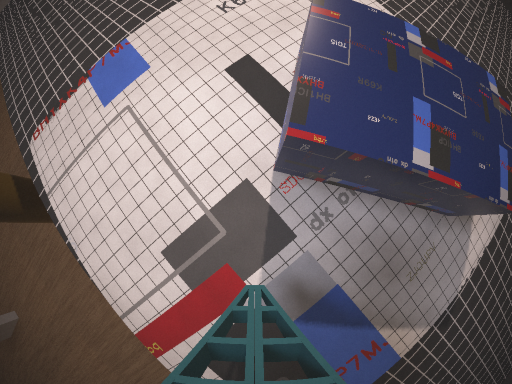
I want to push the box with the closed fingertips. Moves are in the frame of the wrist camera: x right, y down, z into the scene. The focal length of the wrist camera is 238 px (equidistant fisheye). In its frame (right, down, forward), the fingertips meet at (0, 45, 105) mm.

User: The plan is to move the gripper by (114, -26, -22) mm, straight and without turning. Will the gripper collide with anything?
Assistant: No

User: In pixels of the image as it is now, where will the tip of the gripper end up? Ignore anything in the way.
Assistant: (477, 228)

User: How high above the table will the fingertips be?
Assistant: 67 mm
